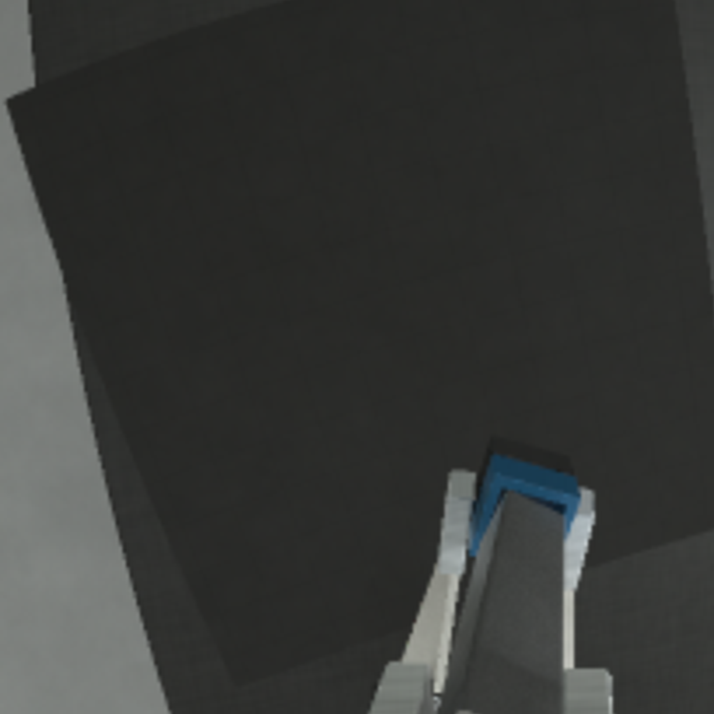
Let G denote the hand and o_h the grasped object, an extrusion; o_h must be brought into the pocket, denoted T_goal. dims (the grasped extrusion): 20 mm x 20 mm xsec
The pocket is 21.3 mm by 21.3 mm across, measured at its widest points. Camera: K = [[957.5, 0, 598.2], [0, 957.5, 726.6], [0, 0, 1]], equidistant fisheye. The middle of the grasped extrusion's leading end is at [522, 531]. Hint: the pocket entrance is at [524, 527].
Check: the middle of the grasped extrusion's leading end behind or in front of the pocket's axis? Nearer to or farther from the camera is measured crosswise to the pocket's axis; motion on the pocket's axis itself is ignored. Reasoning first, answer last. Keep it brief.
Leading end at [522, 531], pocket at [524, 527]
Gap along the axis ≈ 9.4 mm
Pushed straight in, it lands at [521, 519]
Its miss has a component of 7.5 px toward the viewer
Scale that way ≈ 2.97 px/mm
Offset = 7.5 / 2.97 = 2.5 mm
Answer: in front
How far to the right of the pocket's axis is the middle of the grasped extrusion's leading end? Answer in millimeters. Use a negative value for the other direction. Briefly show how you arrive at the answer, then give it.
Leading end at [522, 531], pocket at [524, 527]
Gap along the axis ≈ 9.4 mm
Pushed straight in, it lands at [521, 519]
Its miss has a component of 2.3 px to the left
Scale that way ≈ 3.22 px/mm
Offset = 2.3 / 3.22 = 0.7 mm
Answer: -0.7
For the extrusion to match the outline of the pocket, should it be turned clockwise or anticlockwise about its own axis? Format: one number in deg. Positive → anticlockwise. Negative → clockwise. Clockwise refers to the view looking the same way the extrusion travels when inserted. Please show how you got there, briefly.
Across its leading end, its midline runs from [492, 517] to [552, 545]
Matched to the pocket, that would run from [490, 521] to [554, 540]
So it's rolled about 9° clockwise
Answer: 9
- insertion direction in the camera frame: [-0.12, -0.55, 0.83]
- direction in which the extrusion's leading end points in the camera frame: [-0.03, -0.50, 0.87]
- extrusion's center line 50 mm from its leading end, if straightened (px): [531, 604]
